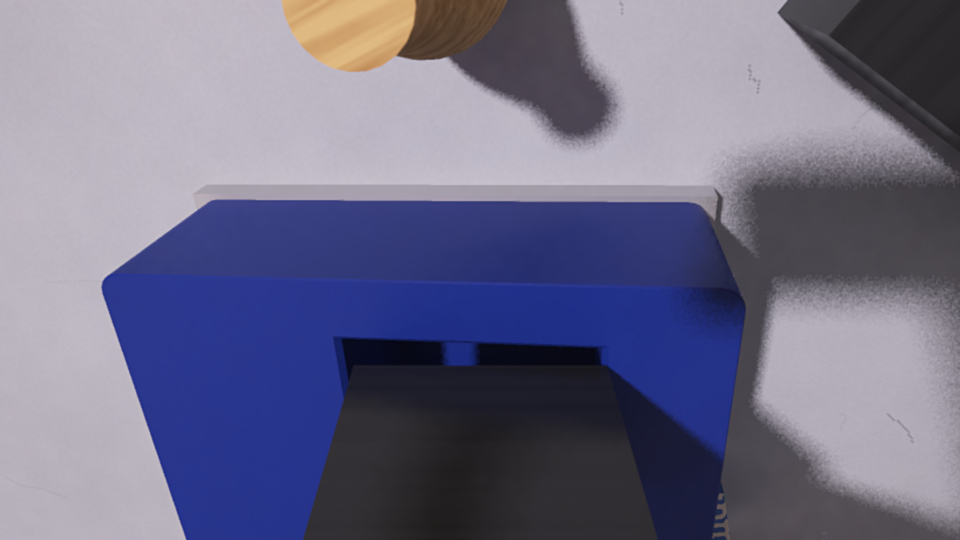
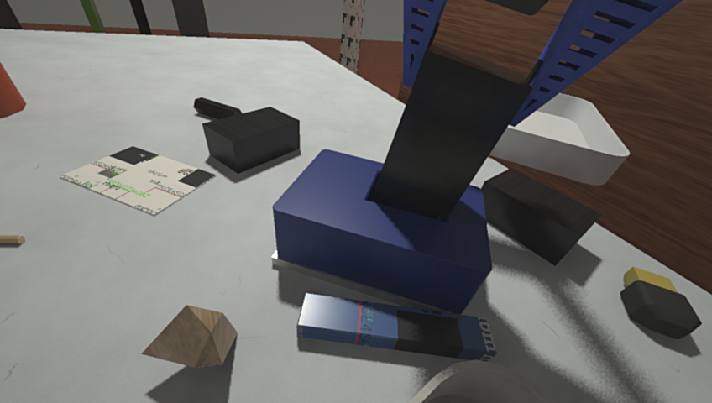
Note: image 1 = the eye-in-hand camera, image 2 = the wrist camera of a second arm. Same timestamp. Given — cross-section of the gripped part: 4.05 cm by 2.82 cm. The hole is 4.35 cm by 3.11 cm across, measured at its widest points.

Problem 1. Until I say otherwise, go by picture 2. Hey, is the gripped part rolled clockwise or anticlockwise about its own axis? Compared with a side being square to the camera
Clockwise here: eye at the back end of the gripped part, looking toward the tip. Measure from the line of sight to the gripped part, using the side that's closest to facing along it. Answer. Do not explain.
anticlockwise
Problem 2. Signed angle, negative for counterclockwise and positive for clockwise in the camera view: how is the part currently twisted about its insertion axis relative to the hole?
3°
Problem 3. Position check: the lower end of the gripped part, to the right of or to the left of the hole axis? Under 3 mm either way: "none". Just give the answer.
none
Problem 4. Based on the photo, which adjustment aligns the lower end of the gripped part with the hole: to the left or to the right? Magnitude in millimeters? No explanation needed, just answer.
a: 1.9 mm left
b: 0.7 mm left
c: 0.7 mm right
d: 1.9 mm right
a
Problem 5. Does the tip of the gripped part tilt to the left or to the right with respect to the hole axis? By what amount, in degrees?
8 deg left
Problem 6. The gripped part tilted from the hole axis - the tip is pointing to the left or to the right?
left
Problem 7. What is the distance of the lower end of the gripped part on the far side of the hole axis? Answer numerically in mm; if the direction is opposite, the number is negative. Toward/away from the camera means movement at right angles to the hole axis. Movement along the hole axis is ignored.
-0.1
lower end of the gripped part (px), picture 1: [480, 434]
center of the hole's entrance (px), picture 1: [472, 421]
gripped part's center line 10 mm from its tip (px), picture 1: [480, 477]
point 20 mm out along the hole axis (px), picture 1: [451, 510]
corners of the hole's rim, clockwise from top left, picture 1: [339, 341], [602, 351], [596, 496], [362, 480]
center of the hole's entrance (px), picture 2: [409, 193]
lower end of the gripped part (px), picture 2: [414, 190]
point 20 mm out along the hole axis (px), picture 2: [418, 163]
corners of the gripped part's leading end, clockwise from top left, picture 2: [386, 165], [449, 191], [446, 220], [373, 189]
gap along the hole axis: 3.0 mm
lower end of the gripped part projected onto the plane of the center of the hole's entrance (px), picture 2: [412, 194]
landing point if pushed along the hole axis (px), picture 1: [482, 422]
